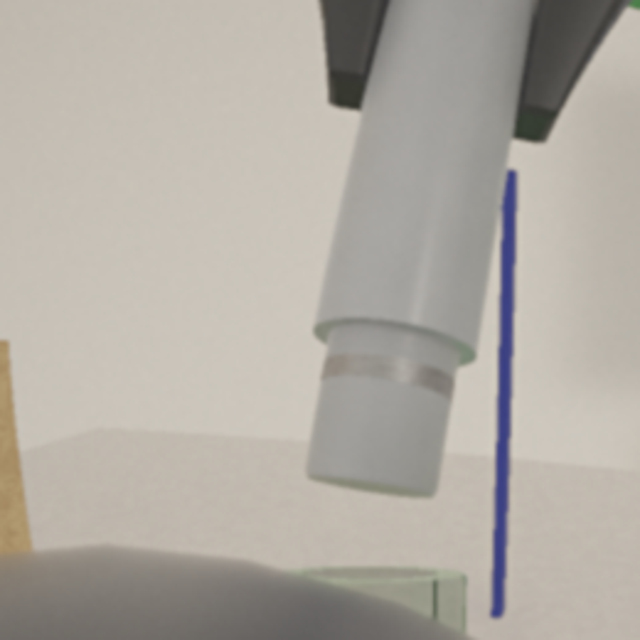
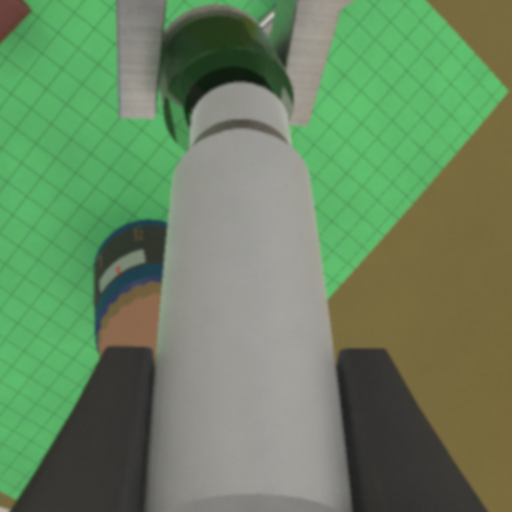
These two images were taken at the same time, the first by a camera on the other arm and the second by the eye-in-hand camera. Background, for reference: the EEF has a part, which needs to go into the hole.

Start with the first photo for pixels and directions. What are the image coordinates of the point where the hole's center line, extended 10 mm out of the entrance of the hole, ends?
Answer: (369, 493)

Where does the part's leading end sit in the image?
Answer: (370, 487)

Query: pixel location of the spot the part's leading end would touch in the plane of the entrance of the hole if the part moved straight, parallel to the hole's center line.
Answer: (369, 574)

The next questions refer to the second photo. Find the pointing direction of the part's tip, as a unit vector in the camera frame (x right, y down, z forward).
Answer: [0.00, -0.65, 0.76]

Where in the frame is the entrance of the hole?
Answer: (229, 108)

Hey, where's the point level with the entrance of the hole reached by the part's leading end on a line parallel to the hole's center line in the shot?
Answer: (229, 94)

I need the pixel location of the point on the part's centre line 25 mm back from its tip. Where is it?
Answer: (241, 217)

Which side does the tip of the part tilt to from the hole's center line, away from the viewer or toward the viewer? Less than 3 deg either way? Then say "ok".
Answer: ok

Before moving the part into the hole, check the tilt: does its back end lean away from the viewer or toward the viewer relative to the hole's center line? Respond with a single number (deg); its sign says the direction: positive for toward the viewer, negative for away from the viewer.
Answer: -1

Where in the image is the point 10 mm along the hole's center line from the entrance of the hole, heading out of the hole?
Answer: (238, 134)

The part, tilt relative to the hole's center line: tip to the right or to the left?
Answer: Right

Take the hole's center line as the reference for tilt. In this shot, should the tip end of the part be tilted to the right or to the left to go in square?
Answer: It should be tilted to the left.

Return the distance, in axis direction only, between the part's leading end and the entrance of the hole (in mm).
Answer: 10.7 mm

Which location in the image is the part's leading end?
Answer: (239, 122)

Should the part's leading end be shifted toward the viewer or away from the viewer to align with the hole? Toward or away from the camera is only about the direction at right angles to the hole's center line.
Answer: Away

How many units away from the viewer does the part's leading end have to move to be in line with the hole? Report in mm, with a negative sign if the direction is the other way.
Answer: 2.6

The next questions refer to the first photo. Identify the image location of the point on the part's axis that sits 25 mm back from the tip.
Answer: (403, 294)

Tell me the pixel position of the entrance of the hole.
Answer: (369, 572)

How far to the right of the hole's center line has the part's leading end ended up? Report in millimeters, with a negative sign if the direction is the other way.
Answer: 0.0
